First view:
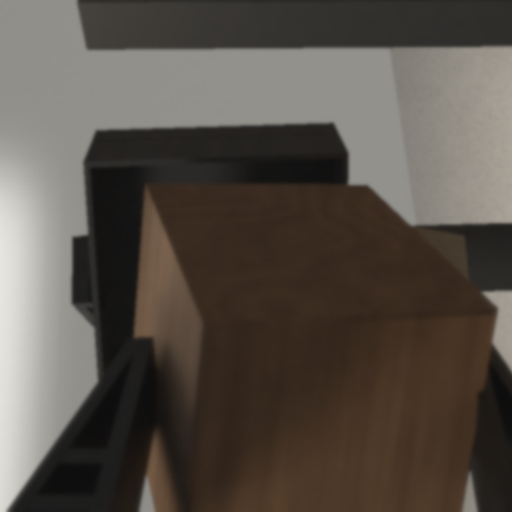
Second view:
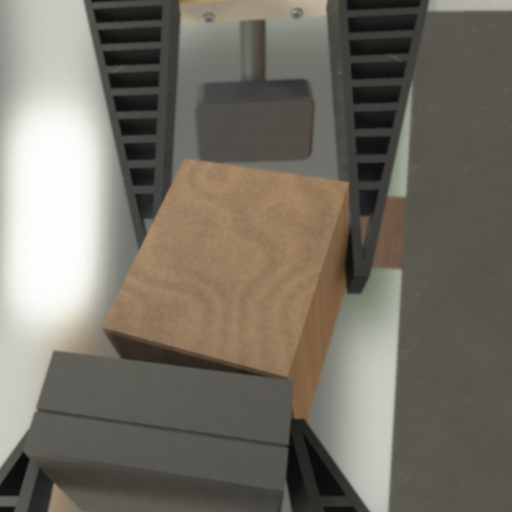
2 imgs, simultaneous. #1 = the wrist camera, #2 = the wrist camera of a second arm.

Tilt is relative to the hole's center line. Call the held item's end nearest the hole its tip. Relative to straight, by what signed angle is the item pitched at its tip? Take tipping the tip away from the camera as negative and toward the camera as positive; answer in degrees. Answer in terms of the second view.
-3°
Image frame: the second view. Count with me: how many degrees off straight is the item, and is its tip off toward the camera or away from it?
3 degrees, away from the camera.
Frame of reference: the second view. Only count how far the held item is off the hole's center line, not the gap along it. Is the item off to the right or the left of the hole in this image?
The right
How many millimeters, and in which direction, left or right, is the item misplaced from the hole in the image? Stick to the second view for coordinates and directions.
6 mm, right
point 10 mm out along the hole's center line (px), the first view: (222, 299)
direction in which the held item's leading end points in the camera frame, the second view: [-0.36, 0.80, -0.47]
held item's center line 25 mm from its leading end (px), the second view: (235, 312)
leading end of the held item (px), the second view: (205, 393)
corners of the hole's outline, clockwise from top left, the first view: (89, 167), (343, 158), (340, 378), (104, 394)
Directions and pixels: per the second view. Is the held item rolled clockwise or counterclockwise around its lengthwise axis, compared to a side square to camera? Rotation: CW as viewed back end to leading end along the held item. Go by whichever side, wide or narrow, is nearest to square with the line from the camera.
clockwise
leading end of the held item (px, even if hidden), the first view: (249, 288)
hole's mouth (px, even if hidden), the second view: (181, 408)
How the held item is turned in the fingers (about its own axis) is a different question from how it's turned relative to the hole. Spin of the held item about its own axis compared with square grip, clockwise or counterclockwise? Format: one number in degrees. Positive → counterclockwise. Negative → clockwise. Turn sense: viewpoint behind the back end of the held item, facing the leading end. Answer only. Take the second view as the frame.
-7
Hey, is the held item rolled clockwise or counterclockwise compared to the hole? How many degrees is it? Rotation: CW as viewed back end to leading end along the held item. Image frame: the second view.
7° clockwise
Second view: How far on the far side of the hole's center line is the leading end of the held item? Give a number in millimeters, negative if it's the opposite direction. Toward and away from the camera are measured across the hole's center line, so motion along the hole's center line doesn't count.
-1
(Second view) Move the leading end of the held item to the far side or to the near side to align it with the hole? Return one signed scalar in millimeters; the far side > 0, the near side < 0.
1
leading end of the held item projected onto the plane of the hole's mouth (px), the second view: (202, 411)
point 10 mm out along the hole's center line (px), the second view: (187, 373)
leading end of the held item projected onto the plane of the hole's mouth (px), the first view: (248, 277)
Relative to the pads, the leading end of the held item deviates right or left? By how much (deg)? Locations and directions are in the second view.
18° left
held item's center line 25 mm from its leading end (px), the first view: (281, 347)
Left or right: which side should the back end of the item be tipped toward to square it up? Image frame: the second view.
Left
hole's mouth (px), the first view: (221, 278)
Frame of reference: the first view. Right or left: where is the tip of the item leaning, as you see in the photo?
left
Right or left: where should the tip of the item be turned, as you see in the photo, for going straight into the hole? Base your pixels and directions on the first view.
right
